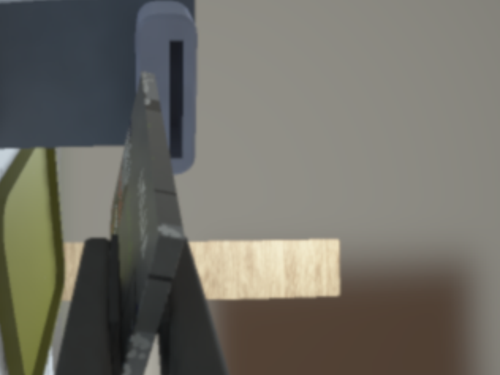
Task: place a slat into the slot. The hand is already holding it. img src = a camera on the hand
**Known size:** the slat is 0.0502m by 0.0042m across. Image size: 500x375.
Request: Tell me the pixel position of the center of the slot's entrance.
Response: x=176, y=101
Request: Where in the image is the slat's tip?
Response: x=131, y=145
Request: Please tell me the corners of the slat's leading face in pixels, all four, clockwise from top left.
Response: x=141, y=71, x=154, y=73, x=122, y=212, x=110, y=210
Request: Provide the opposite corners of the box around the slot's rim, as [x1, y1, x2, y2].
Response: [169, 40, 183, 158]
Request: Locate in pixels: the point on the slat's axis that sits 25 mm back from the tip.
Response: x=132, y=177
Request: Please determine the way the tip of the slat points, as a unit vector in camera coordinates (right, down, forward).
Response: [-0.04, -0.49, 0.87]
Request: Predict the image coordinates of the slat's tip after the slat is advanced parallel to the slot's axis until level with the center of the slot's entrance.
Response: x=134, y=97
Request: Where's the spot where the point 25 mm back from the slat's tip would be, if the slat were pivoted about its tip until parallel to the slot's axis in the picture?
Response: x=129, y=177
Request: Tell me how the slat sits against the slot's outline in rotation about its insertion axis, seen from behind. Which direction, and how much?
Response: Clockwise, 13.2 degrees
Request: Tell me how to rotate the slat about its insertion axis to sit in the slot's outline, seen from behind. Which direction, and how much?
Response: Counterclockwise, 13.2 degrees
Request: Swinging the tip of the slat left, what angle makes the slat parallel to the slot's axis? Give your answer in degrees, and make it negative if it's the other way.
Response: -2.1
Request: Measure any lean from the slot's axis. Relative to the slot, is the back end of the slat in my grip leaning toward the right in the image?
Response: Yes
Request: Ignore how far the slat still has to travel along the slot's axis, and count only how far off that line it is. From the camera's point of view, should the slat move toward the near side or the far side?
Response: Toward the far side.
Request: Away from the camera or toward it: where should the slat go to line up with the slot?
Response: Away from it
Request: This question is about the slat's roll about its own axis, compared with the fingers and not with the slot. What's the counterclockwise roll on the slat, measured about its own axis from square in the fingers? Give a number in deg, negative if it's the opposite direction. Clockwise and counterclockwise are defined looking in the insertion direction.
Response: -13.2
